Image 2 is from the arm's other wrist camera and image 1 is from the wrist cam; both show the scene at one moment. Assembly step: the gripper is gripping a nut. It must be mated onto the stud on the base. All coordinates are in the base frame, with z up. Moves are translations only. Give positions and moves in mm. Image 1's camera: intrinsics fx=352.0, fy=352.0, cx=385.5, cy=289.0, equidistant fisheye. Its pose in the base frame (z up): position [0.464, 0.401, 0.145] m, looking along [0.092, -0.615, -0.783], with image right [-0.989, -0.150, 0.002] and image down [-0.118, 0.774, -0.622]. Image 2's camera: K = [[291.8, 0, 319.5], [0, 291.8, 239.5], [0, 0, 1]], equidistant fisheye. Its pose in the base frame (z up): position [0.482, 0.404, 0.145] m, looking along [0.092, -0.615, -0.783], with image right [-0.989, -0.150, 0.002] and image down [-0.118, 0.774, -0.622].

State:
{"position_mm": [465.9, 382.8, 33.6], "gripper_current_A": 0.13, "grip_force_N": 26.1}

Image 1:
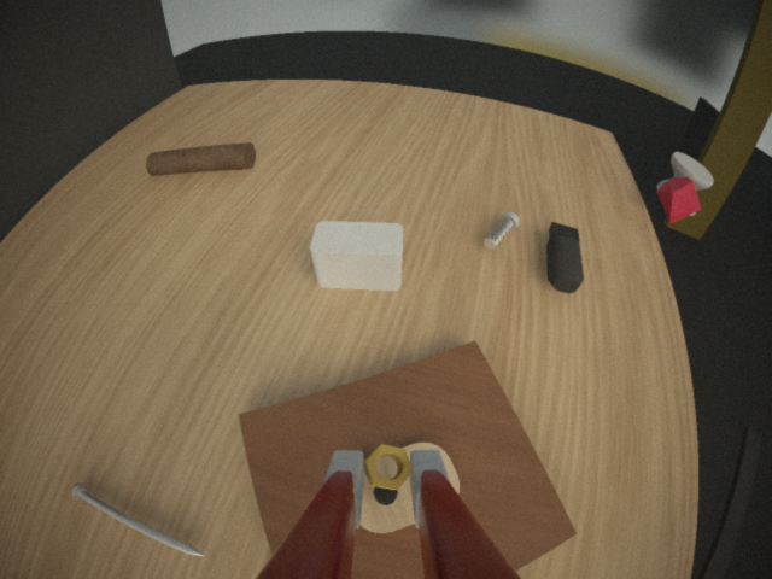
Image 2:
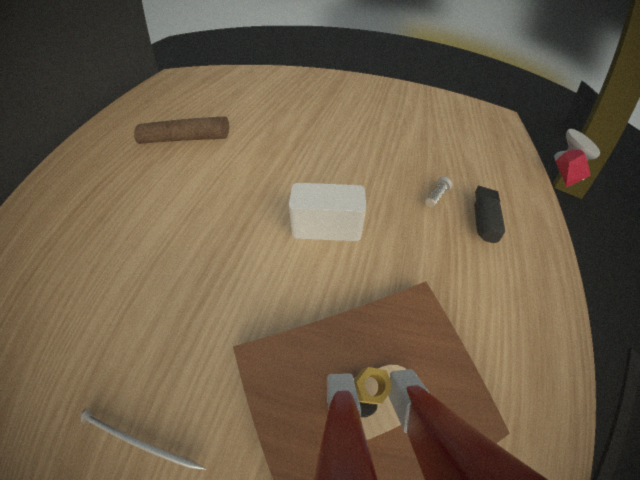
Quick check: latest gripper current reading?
0.13 A
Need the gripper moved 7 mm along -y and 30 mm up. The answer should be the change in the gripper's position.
[0.0, -7.0, 30.0]
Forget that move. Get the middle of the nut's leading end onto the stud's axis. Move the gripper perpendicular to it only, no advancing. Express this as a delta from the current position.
[-1.4, 7.1, 0.0]
